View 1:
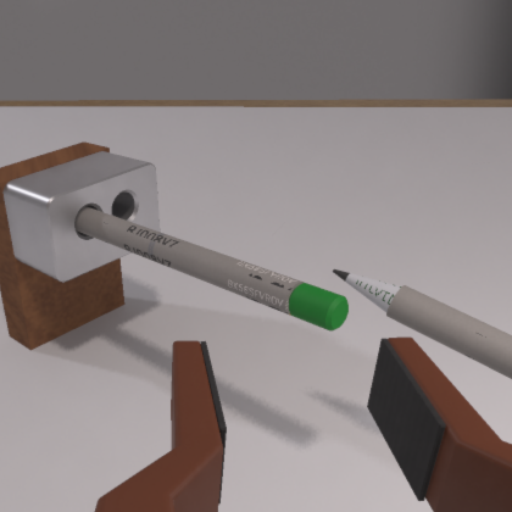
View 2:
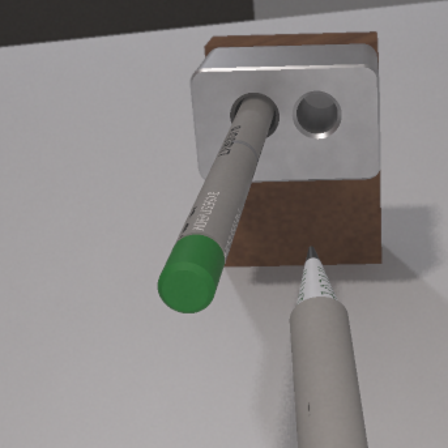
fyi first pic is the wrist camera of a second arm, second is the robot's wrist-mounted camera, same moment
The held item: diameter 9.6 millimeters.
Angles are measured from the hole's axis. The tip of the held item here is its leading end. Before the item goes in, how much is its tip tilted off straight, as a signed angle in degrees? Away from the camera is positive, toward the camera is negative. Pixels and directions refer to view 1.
-12°
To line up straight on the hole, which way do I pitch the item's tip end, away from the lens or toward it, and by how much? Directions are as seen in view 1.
Away from the lens, 12°
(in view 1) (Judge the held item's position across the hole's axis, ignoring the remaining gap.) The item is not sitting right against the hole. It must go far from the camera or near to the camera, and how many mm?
Near to the camera, by 2 mm.
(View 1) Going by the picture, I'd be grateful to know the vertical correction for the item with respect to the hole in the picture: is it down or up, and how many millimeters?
Down, 1 mm
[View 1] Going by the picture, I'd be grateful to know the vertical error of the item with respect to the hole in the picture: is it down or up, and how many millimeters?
Up, 1 mm
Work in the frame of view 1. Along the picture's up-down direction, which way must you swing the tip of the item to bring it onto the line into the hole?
Downward
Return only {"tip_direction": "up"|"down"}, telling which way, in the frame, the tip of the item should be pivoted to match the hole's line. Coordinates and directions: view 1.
{"tip_direction": "down"}
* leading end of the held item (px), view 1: [333, 270]
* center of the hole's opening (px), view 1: [125, 207]
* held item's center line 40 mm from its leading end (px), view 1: [472, 338]
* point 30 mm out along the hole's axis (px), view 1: [181, 226]
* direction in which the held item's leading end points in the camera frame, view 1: [-0.72, -0.46, 0.53]
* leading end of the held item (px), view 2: [311, 248]
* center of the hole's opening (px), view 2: [317, 115]
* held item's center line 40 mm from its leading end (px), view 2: [329, 417]
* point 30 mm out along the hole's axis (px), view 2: [311, 148]
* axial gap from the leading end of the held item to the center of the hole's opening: 89 mm
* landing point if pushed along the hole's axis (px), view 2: [327, 114]
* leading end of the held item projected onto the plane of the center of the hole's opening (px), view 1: [130, 205]
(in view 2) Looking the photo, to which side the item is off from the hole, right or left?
Right
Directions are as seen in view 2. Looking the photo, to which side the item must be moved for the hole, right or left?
Left
